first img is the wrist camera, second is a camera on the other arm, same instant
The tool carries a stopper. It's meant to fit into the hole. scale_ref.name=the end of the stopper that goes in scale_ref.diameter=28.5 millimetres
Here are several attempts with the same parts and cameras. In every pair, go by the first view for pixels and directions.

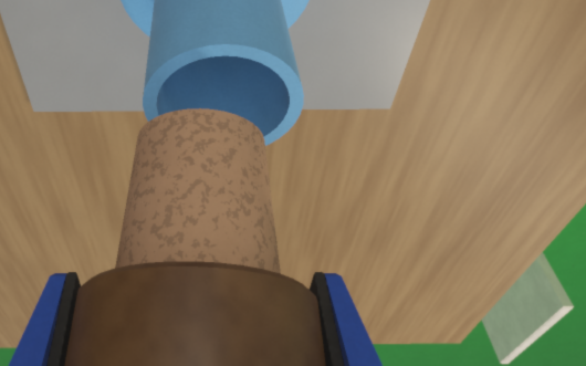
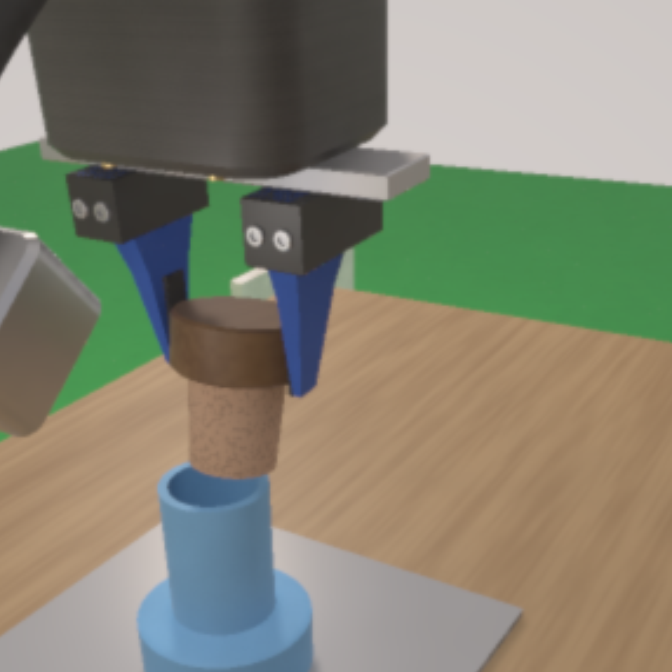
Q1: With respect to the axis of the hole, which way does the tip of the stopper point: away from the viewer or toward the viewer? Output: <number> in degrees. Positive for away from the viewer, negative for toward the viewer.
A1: -9
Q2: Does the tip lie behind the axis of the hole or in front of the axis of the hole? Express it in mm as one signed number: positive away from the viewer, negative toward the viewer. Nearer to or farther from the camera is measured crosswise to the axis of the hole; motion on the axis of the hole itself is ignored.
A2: +4.1
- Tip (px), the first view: [200, 144]

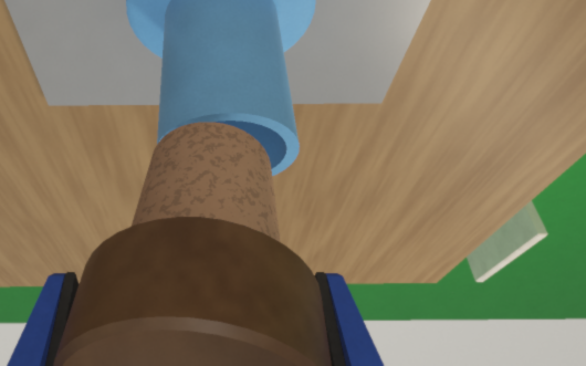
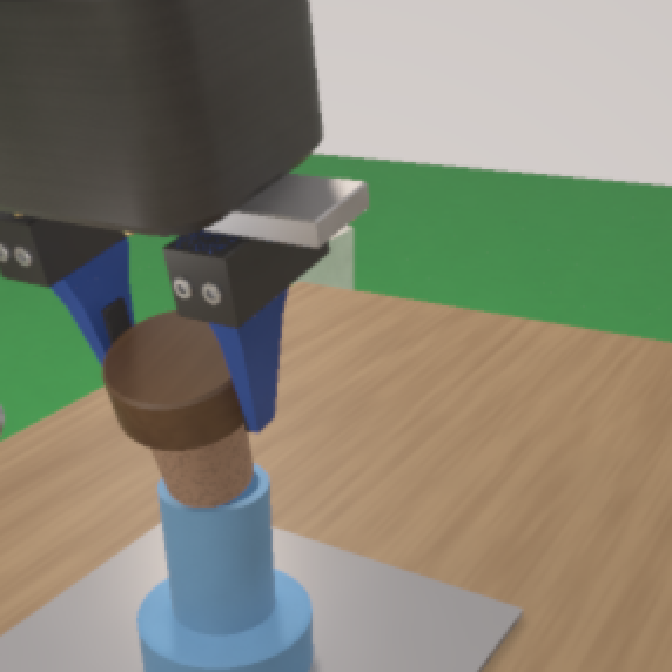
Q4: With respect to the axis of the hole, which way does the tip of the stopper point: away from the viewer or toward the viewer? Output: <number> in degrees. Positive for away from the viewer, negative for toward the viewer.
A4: +18
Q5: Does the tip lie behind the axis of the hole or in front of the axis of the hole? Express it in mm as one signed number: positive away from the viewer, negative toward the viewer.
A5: -7.0
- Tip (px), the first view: [210, 169]

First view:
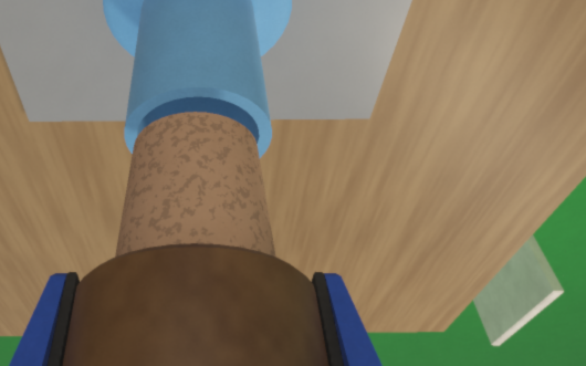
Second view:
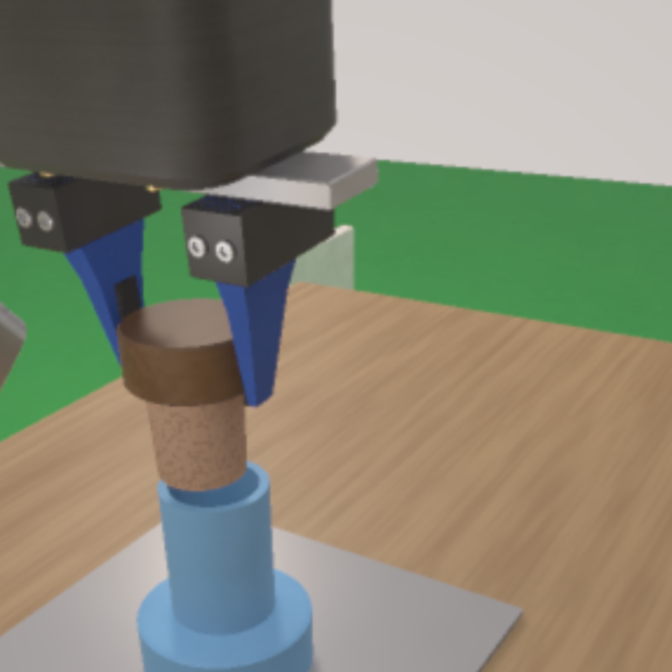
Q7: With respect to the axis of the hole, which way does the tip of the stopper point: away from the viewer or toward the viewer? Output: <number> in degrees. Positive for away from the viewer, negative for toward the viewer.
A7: 0
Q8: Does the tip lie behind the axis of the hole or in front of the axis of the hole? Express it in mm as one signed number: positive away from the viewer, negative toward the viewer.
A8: -5.3
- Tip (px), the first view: [195, 152]
